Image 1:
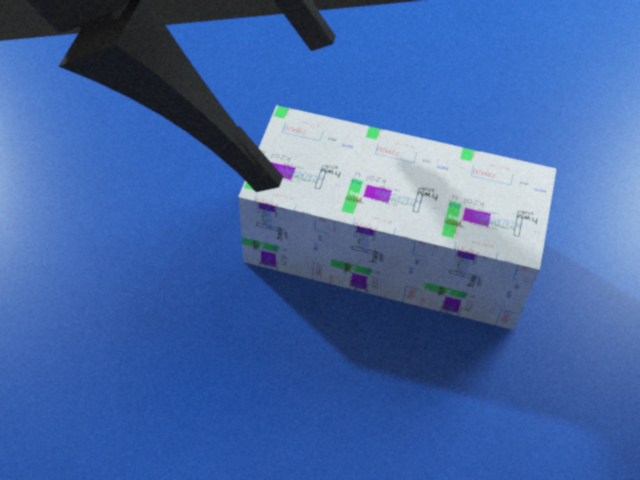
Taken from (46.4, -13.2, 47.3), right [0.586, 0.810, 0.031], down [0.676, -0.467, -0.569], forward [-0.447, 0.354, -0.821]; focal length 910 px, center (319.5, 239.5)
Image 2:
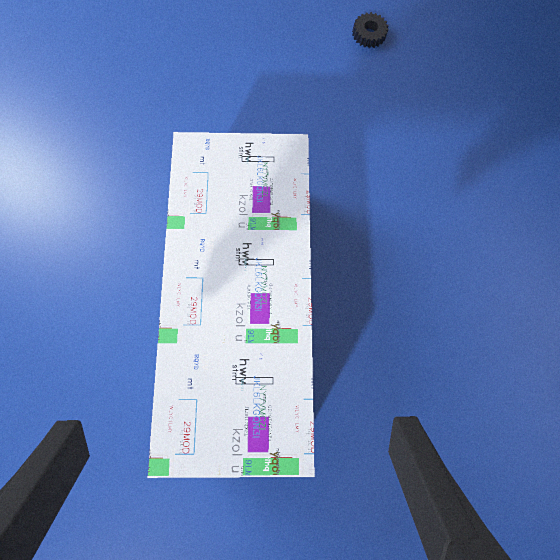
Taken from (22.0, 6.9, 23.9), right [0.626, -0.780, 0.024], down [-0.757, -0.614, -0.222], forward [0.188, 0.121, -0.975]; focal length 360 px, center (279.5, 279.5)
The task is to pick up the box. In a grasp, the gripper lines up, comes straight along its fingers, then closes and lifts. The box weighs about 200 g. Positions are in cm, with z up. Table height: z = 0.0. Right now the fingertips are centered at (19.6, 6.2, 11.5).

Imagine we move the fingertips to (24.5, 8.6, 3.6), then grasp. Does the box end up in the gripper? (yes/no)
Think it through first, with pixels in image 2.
Open fingertips: (189, 308) and (360, 307)
Their height above the table: 3.6 cm
Way in: a finger hits the box at (158, 363).
Answer: no
